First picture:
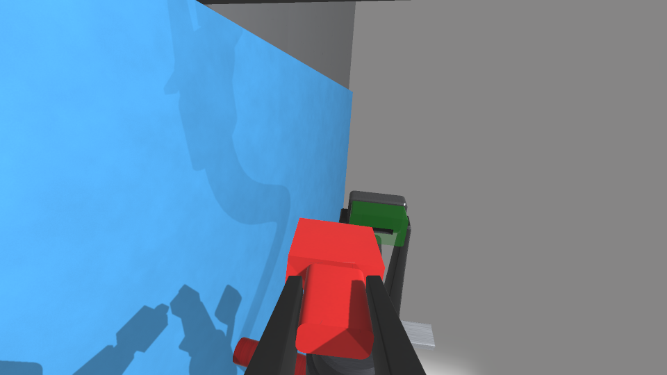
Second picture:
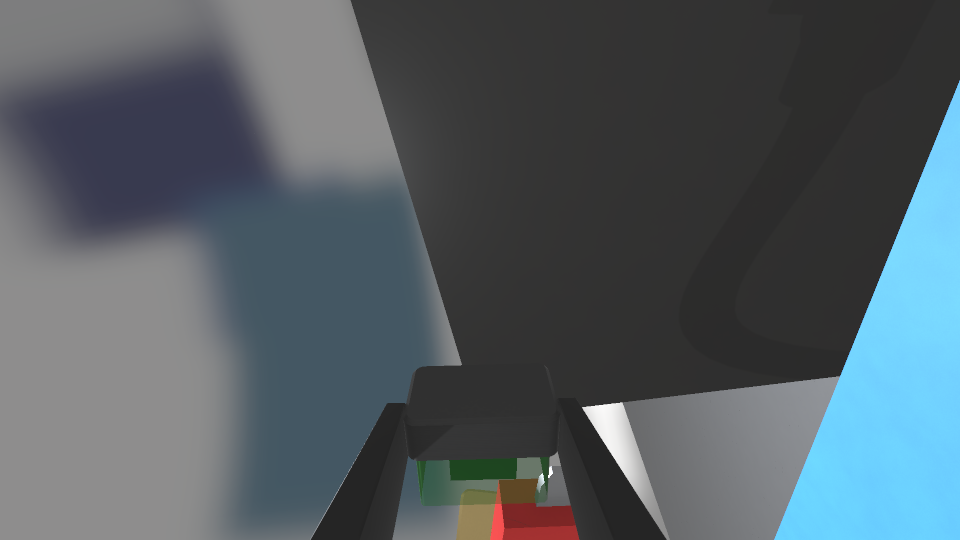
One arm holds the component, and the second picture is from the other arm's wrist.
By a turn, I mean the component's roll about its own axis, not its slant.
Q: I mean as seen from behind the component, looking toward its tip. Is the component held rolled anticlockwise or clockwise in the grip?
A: clockwise
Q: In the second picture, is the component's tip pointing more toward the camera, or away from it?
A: toward
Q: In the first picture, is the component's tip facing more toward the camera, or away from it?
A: away
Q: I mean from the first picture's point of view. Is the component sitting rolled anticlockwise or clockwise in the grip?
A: clockwise
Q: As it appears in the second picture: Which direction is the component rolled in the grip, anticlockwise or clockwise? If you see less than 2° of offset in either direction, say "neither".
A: anticlockwise
